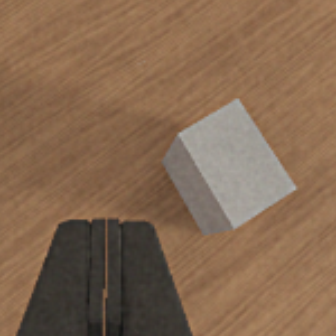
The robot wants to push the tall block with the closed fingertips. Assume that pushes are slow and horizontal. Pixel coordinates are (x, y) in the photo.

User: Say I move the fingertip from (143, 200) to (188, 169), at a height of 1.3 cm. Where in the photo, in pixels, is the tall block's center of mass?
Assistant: (219, 173)

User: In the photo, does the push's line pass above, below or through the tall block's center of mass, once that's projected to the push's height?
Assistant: Above it

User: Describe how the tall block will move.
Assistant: It slides, and turns clockwise by about 15° (seen from above).
